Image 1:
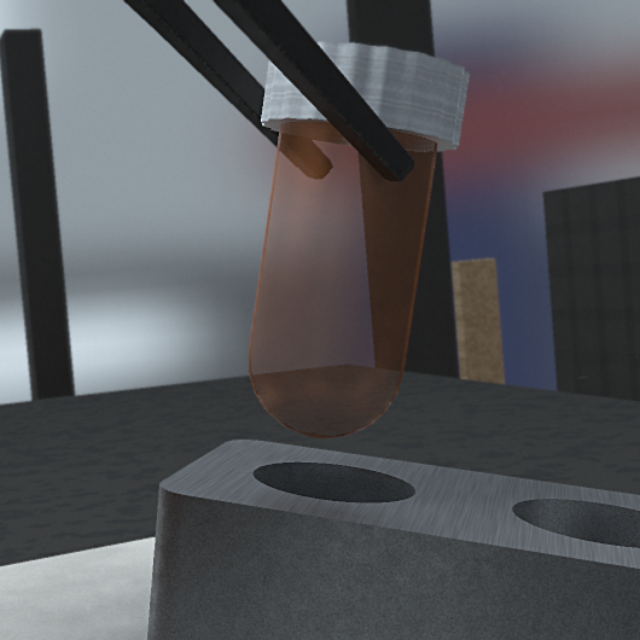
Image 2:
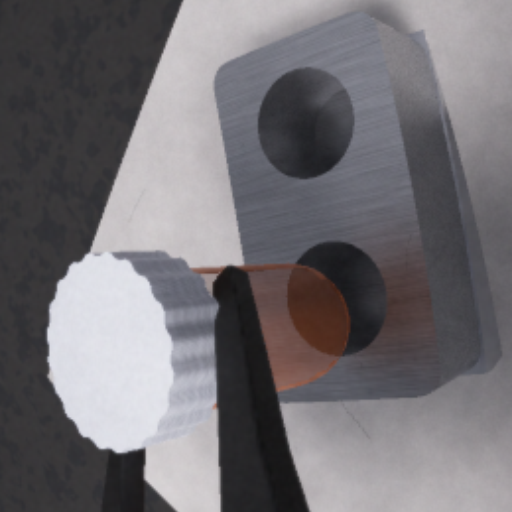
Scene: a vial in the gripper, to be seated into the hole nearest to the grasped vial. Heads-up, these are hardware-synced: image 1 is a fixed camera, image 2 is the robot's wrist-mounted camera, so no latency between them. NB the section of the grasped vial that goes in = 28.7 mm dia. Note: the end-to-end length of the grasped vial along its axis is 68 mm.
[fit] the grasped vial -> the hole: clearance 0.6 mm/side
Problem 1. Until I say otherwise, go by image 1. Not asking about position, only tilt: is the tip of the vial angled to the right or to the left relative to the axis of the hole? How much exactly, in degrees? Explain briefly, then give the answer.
Tip at [314, 435]
50 mm back along its center line: [353, 165]
If it were straight, that would be at [340, 163]
The difference has a component of 13.6 px to the right
At about 5.56 px/mm, that's 13.6 / 5.56 = 2.4 mm
Its tail end leans asin(2.4 / 50) = 3° that way, so its tip points to the left
So: left, 3°
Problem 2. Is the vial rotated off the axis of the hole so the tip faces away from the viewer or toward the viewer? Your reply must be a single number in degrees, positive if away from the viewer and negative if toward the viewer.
-2
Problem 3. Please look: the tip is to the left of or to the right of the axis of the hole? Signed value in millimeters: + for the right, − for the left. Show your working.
Tip at [314, 435], hole at [333, 481]
Gap along the axis ≈ 7.9 mm
Pushed straight in, it lands at [310, 477]
Its miss has a component of 23.3 px to the left
Scale that way ≈ 5.45 px/mm
Offset = 23.3 / 5.45 = 4.3 mm
So: -4.3
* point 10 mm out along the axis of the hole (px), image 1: [338, 427]
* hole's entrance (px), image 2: [335, 299]
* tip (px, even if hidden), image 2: [321, 319]
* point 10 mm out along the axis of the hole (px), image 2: [315, 303]
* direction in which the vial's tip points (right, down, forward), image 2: [0.71, -0.08, 0.70]
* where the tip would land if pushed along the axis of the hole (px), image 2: [336, 315]
